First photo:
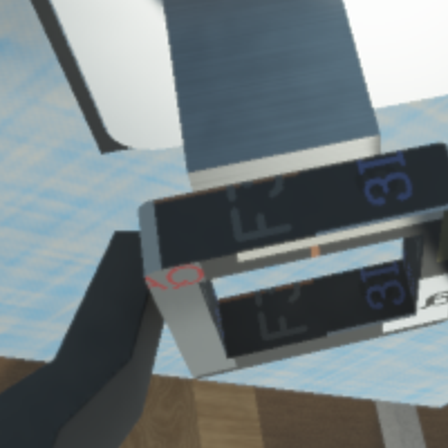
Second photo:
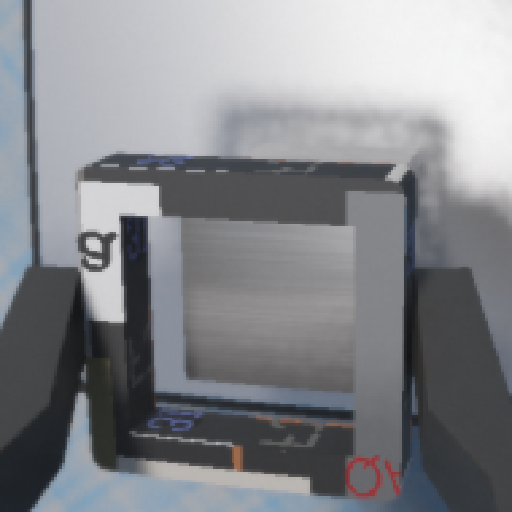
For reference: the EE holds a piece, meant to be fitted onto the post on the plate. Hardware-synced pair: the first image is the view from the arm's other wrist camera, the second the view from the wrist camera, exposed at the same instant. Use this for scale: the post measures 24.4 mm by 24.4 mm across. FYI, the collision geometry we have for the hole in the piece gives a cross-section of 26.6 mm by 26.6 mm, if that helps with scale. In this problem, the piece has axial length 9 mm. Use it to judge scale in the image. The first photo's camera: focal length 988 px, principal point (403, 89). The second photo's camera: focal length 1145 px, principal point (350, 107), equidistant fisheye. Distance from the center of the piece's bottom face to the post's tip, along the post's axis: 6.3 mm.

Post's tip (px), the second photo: (276, 294)
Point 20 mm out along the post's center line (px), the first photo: (321, 339)
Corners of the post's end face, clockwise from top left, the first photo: (187, 173), (380, 135), (379, 219), (213, 254)
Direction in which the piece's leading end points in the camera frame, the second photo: [0.19, -0.13, 0.97]

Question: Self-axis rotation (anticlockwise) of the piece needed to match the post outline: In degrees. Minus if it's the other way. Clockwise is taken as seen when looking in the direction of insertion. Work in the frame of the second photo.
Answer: 0
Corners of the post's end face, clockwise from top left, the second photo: (179, 192), (375, 202), (374, 395), (185, 379)
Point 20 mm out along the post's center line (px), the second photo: (229, 347)
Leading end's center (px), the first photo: (305, 238)
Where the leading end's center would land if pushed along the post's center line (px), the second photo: (271, 297)
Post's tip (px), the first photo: (292, 198)
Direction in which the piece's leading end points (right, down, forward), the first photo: [-0.24, -0.81, 0.53]
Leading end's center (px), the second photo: (257, 313)

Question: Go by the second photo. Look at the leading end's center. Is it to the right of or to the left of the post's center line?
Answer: Left

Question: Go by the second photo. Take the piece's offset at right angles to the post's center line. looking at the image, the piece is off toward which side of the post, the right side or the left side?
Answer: the left side
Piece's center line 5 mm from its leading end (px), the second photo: (245, 326)
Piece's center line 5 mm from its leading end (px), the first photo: (313, 273)
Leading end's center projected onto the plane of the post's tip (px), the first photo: (296, 196)

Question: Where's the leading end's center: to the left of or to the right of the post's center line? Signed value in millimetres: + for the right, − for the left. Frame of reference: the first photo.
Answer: 0.7

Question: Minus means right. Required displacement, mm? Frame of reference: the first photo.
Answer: 0.7 mm
